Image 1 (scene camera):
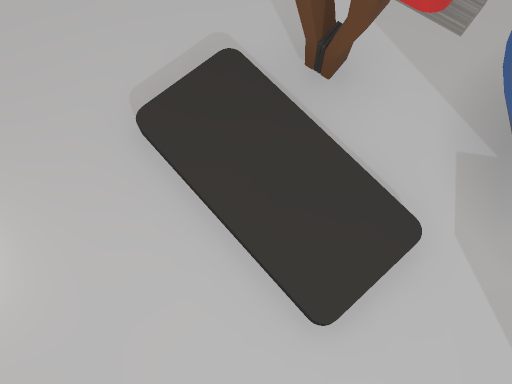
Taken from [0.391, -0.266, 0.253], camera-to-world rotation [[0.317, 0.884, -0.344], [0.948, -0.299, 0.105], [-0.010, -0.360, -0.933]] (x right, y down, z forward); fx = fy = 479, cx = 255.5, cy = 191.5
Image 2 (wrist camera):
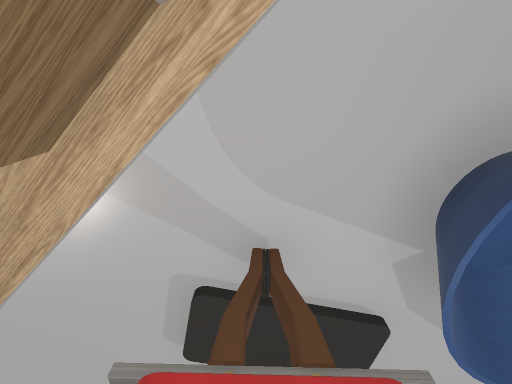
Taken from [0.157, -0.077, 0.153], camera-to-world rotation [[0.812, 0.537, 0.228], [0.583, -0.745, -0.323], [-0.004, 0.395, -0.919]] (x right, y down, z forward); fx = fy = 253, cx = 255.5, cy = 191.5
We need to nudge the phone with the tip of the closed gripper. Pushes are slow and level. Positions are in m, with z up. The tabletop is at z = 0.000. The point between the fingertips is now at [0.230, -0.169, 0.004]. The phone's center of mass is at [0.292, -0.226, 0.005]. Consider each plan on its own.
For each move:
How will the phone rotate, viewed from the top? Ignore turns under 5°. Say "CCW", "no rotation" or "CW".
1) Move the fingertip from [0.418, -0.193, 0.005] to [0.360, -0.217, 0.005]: no rotation
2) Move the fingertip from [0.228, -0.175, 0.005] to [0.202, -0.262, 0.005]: CCW
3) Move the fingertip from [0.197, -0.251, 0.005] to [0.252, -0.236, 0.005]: no rotation
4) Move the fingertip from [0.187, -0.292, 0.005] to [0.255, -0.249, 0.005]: no rotation
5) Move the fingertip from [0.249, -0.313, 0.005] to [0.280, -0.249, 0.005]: CW
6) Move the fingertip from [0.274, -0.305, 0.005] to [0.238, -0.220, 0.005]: CW
